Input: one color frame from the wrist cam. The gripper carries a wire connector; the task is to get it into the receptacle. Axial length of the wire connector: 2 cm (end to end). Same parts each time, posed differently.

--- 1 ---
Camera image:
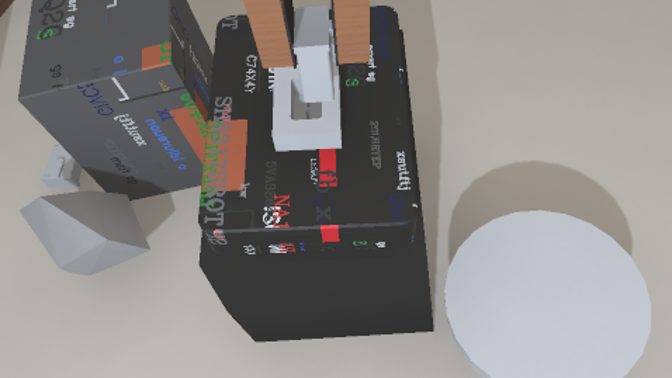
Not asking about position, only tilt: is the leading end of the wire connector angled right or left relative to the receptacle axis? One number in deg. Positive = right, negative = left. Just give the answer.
0

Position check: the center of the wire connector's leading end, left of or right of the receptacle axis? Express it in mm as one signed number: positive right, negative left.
+4.3

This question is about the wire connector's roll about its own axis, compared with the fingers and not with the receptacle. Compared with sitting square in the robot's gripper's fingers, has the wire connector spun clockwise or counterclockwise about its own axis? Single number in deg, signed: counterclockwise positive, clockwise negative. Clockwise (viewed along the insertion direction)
0

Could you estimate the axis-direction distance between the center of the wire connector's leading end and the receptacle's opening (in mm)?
9.9

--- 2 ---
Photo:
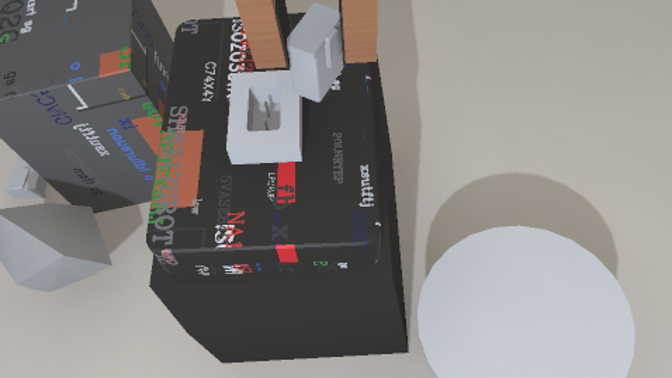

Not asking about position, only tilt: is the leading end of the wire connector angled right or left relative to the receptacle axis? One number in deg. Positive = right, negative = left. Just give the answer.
-1

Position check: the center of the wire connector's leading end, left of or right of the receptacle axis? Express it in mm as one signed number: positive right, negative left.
+16.5

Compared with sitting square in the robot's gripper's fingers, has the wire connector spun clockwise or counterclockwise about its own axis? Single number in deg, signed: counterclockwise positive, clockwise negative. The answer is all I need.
-29

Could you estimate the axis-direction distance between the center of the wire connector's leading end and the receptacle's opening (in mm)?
0.4

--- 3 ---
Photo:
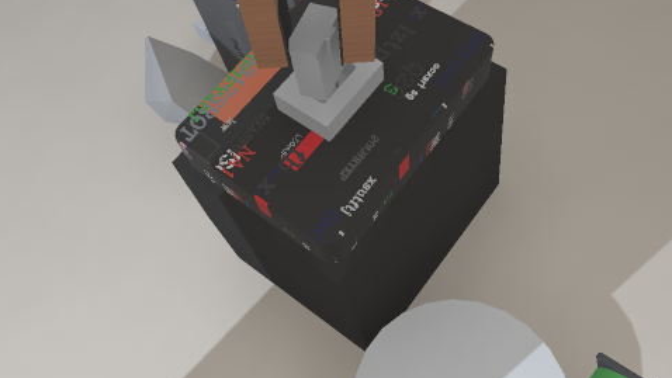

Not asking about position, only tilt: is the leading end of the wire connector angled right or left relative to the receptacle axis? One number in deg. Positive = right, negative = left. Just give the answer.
+1

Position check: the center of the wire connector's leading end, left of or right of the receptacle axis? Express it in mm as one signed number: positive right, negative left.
-1.4

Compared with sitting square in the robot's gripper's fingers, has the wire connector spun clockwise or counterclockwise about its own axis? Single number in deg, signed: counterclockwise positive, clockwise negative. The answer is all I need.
-24

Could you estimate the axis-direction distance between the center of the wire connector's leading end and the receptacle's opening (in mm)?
2.0

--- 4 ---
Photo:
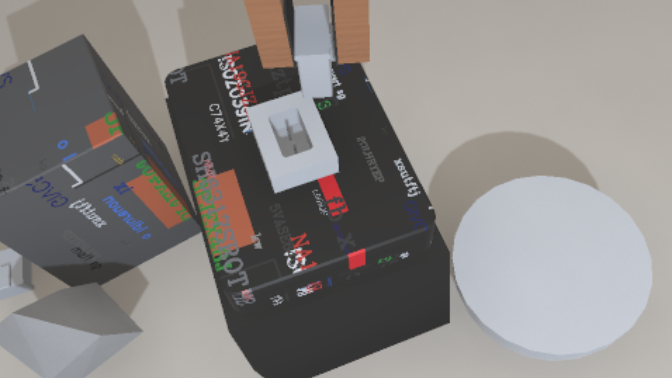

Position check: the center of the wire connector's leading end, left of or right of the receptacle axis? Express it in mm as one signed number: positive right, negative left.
+10.2

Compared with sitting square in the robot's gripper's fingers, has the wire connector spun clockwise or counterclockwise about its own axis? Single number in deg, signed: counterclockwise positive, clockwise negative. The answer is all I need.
0

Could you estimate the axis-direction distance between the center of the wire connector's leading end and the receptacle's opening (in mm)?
10.1

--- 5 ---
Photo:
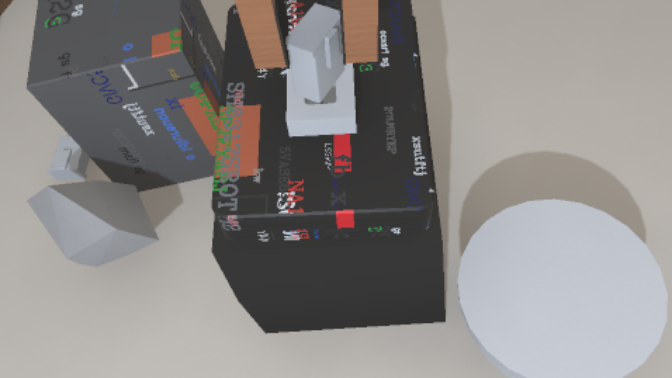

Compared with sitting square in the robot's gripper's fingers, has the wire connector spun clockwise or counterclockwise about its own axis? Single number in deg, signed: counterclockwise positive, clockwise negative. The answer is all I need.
-31

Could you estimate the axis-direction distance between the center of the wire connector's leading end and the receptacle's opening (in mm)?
6.0

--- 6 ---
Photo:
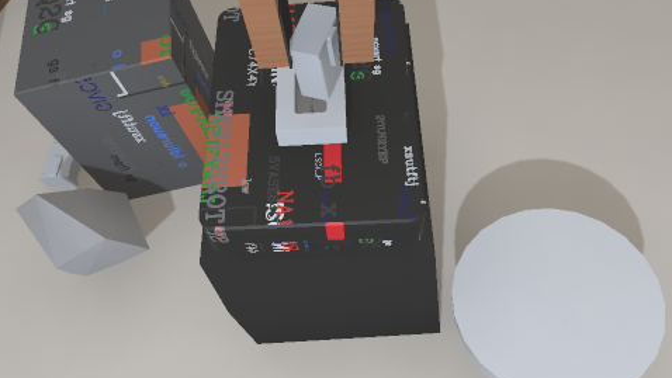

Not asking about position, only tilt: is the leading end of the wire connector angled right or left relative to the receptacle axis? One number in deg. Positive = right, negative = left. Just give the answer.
+4

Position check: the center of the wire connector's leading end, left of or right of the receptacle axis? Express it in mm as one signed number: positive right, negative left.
+4.3

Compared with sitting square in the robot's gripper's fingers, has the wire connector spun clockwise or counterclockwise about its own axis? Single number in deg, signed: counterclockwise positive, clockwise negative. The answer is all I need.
-21

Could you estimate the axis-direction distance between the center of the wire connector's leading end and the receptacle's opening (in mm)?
4.1

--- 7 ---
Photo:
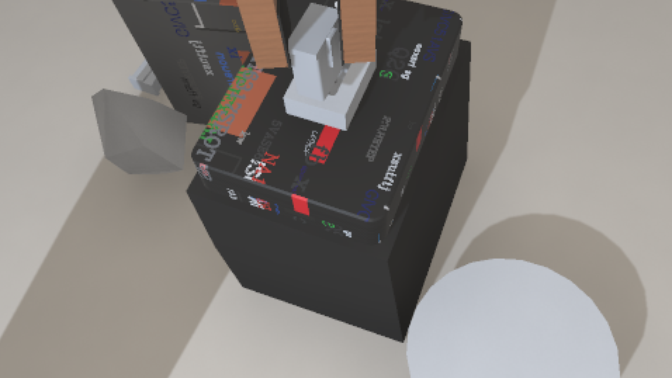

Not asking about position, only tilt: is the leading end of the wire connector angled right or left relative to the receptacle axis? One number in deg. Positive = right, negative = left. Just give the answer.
+1

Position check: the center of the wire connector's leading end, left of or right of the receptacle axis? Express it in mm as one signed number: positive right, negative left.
-2.9

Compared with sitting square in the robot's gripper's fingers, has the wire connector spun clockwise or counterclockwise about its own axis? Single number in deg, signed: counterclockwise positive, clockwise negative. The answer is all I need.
-25

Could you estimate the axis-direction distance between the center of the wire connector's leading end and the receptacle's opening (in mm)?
8.9

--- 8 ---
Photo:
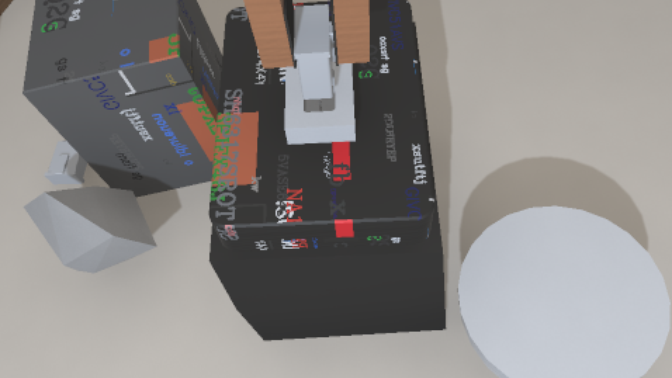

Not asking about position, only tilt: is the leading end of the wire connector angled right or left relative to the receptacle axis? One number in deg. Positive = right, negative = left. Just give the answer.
0

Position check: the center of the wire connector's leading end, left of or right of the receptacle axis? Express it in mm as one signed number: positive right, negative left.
0.0

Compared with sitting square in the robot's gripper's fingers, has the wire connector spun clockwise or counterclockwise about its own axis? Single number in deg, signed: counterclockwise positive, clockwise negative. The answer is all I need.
0

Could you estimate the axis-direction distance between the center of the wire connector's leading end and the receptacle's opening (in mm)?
5.2
